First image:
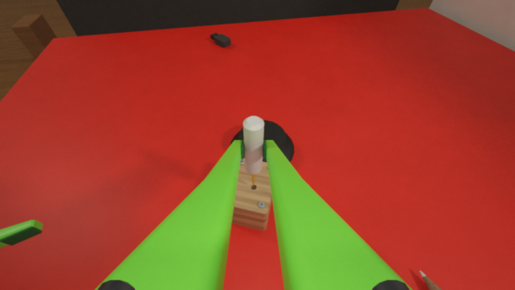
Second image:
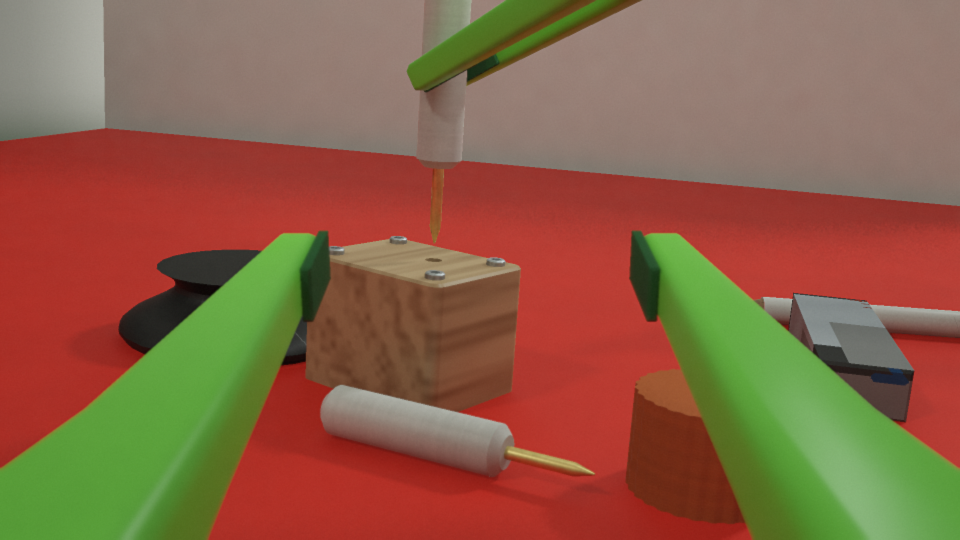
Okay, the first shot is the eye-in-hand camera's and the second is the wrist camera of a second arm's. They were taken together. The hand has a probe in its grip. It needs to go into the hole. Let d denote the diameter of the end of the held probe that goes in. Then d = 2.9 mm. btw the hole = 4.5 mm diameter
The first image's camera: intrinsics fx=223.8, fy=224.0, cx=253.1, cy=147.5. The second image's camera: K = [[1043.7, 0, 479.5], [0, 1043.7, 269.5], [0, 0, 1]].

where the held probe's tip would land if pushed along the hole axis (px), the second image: (433, 260)
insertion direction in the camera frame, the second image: [-0.06, 0.97, 0.22]
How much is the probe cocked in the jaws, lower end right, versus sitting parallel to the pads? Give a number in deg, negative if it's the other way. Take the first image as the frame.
0
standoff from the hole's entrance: 4.4 mm
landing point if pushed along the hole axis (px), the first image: (253, 187)
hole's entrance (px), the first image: (253, 187)
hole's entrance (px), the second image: (433, 260)
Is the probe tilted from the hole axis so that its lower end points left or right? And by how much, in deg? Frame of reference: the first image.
0 degrees
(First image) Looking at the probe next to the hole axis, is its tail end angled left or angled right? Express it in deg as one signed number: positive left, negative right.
0
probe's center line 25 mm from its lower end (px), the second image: (439, 145)
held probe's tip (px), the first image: (253, 184)
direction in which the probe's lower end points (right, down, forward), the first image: [0.00, 0.65, 0.76]
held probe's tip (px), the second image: (434, 243)
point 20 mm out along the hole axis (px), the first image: (253, 172)
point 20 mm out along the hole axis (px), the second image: (437, 182)
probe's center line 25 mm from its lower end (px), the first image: (253, 164)
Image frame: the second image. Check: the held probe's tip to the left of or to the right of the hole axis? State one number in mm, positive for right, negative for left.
0.0
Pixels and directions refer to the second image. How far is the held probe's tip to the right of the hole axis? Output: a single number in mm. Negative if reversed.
0.0
